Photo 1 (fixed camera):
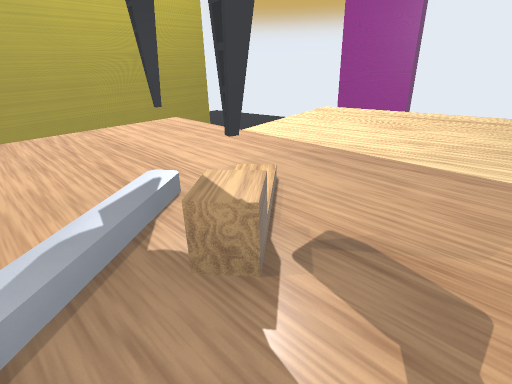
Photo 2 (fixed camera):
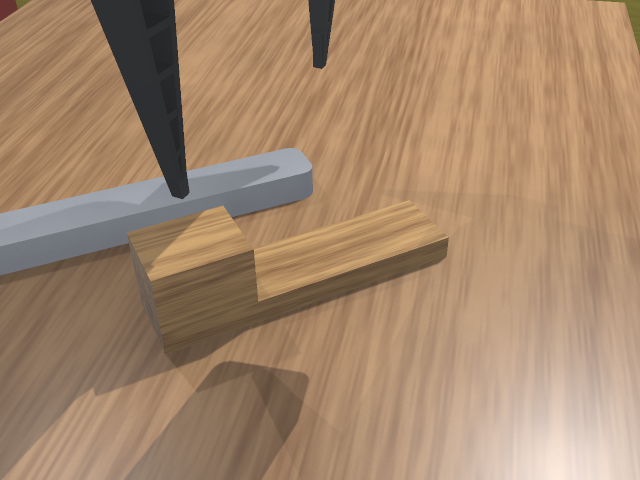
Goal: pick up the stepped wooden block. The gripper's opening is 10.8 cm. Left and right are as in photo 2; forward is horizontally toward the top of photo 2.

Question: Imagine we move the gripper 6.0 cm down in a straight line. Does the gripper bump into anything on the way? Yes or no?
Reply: Yes
